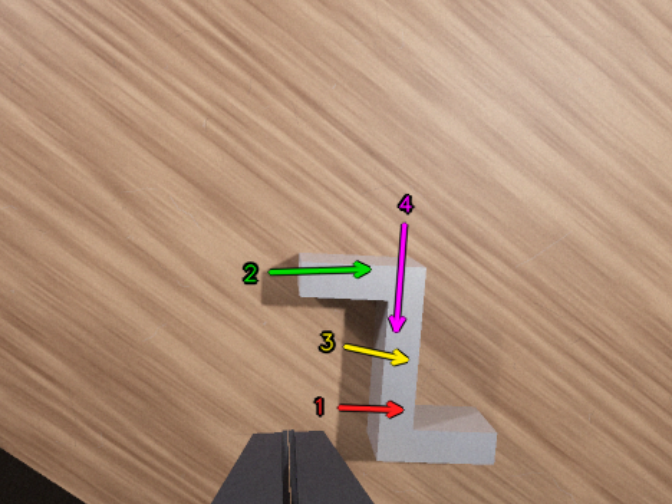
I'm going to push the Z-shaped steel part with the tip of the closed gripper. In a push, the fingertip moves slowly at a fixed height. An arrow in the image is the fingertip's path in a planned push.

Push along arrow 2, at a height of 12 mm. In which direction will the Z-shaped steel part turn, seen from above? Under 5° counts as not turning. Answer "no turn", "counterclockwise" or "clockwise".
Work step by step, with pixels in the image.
The push goes from (270, 272) to (367, 269).
In the image, it goes mostly right.
The center of mass is at (394, 356).
The push's line passes above the center of mass.
Pushing right, above the center of mass, turns it clockwise.
Answer: clockwise
